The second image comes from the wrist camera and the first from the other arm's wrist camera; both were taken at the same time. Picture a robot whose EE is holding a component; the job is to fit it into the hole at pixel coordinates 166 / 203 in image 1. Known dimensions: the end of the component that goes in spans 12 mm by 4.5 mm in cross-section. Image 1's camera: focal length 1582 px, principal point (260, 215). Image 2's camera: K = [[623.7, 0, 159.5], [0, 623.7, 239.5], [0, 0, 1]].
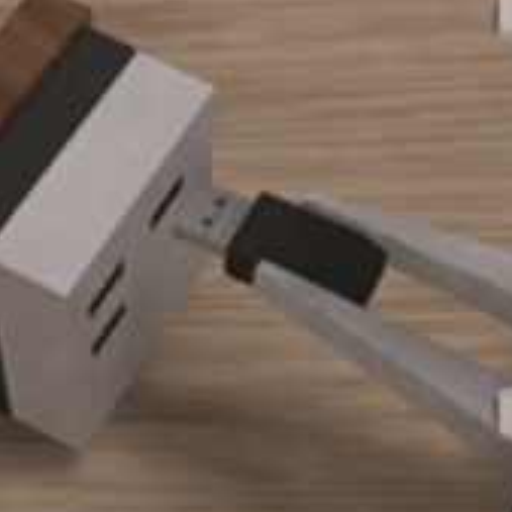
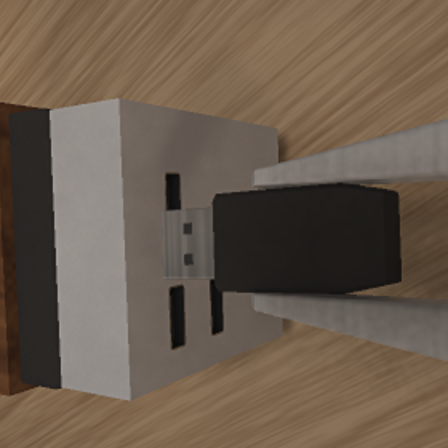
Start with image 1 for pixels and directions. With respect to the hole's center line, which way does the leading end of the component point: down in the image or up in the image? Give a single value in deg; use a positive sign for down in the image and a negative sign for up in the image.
2

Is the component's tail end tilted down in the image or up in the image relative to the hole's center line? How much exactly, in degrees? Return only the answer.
up, 2°

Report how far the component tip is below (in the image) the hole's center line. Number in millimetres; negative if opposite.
-0.9

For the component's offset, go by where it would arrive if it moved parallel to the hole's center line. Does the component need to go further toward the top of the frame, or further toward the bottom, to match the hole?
Further toward the bottom

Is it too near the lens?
Yes

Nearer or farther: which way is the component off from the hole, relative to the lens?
Nearer
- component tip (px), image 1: (186, 207)
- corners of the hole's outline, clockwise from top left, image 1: (181, 174), (181, 188), (150, 232), (150, 218)
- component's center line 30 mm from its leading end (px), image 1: (328, 269)
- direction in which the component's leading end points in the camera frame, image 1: [-0.90, -0.39, 0.21]
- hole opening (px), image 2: (173, 204)
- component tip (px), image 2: (168, 244)
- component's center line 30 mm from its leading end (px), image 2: (330, 239)
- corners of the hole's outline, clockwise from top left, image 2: (165, 173), (179, 174), (181, 233), (167, 235)
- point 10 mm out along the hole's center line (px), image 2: (215, 202)
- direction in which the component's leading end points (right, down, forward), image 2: [-0.80, 0.03, 0.59]
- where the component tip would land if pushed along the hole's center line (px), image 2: (131, 244)
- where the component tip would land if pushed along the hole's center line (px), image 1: (147, 188)

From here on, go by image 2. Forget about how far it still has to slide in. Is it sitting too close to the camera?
Yes

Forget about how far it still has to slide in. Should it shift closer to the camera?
No
